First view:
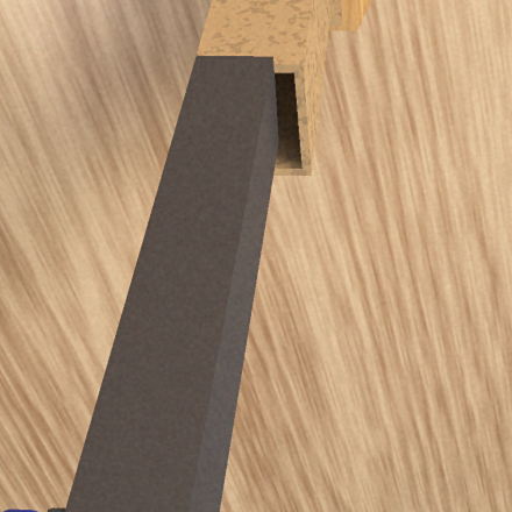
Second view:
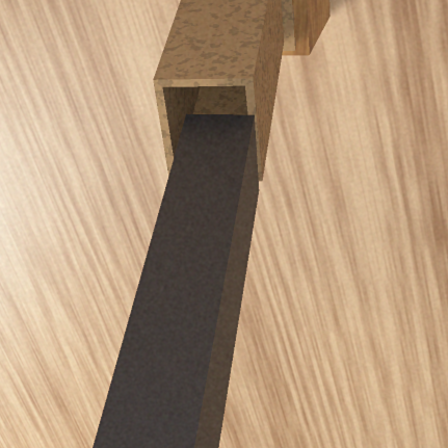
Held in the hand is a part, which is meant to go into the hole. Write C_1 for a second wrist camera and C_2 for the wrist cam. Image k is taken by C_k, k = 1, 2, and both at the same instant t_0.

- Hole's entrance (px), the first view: (254, 122)
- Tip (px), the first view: (238, 100)
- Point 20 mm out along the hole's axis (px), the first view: (235, 217)
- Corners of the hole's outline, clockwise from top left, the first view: (203, 73), (294, 72), (302, 168), (216, 169)
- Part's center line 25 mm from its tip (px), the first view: (212, 220)
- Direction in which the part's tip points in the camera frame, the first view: [0.06, -0.60, 0.80]
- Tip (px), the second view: (223, 153)
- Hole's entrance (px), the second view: (209, 132)
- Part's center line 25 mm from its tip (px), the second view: (200, 261)
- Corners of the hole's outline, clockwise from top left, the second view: (162, 87), (245, 85), (253, 175), (176, 175)
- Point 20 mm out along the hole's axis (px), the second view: (189, 215)
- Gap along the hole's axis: 0 mm
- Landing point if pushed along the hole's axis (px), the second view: (223, 152)
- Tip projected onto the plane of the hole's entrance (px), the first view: (238, 99)

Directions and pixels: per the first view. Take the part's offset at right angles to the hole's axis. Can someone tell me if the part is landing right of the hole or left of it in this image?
It's landing left of it.

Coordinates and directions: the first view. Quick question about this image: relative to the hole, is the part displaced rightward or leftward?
It's displaced leftward.

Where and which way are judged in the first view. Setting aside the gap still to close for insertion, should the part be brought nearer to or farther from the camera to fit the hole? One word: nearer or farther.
farther

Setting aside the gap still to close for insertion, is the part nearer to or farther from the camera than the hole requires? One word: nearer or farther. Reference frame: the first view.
nearer

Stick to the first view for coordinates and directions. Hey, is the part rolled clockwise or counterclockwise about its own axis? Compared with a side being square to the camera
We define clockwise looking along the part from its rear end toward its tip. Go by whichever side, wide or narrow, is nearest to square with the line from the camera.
Counterclockwise
